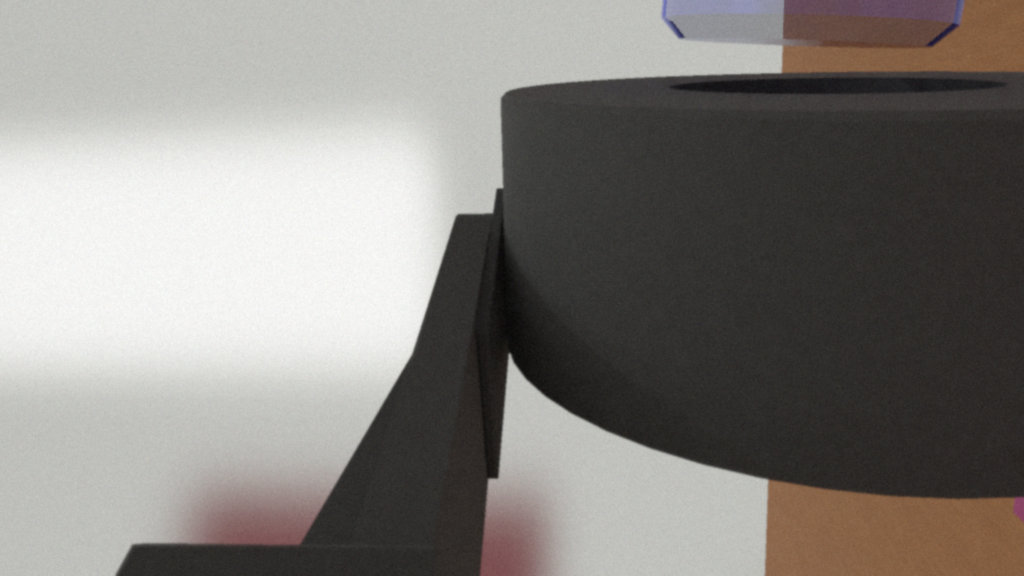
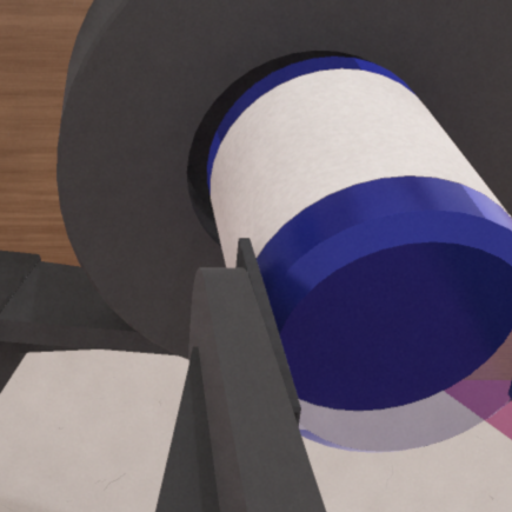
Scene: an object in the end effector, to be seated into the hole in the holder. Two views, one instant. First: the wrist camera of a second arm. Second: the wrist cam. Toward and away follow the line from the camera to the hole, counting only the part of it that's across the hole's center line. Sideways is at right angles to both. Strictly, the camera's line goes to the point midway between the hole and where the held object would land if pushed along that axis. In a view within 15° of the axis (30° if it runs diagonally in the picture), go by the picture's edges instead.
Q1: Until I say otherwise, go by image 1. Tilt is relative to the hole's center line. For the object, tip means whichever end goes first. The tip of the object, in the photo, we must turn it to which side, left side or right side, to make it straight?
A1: right
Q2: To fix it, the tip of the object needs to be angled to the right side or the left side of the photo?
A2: It needs to be angled to the right side.
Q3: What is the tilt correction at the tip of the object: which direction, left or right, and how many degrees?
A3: Right, 3°
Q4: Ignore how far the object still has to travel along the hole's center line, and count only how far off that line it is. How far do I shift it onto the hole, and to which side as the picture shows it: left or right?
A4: 3.0 mm to the right
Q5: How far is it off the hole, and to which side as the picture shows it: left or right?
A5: 3.0 mm to the left
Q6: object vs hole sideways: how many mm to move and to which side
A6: 3.0 mm, right
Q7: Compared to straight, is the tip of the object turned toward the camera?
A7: Yes
